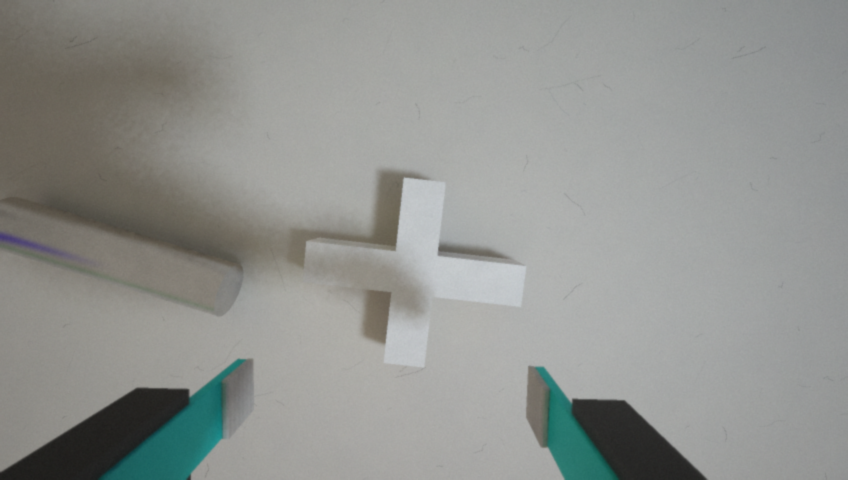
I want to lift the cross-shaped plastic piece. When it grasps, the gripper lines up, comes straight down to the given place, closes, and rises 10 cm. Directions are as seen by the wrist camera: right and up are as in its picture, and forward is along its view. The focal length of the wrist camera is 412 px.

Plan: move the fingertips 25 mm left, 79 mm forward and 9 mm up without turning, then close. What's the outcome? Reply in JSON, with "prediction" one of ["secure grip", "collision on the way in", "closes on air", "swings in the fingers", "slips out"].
{"prediction": "secure grip"}

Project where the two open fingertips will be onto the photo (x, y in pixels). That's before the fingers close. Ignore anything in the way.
[268, 314] and [441, 318]

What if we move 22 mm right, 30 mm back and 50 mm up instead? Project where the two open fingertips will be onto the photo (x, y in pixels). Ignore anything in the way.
[290, 231] and [637, 240]

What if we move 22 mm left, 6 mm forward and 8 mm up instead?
[200, 354] and [460, 361]
